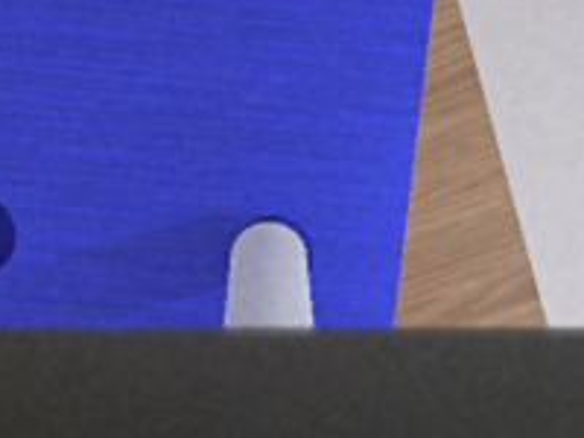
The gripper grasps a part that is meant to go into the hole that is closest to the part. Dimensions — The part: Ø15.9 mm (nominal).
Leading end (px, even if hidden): (268, 254)
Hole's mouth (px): (272, 256)
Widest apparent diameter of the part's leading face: 58 px
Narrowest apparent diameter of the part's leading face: 52 px
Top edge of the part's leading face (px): (268, 227)
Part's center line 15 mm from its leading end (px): (268, 287)
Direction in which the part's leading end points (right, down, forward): [0.00, -0.55, 0.83]
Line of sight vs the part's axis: 26°

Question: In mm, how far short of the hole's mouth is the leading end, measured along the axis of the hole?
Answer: Hard to tell from nearly end-on: roughly 7 to 24 mm. A side view would settle it.
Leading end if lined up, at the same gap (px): (274, 260)
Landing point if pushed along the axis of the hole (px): (266, 250)

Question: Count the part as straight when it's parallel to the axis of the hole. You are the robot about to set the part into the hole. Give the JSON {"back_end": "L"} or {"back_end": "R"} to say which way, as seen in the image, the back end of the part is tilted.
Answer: {"back_end": "L"}

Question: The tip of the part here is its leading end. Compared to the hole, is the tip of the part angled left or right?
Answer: Right.

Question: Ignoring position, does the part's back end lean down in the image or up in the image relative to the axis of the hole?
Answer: Down

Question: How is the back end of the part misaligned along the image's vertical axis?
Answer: Tilted down

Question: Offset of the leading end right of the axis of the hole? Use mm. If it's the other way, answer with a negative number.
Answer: -1.4

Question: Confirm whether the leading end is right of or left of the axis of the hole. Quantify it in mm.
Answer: 1.4 mm left

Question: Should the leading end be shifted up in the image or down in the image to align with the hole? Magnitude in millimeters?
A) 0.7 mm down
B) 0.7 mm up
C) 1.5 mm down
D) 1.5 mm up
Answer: C
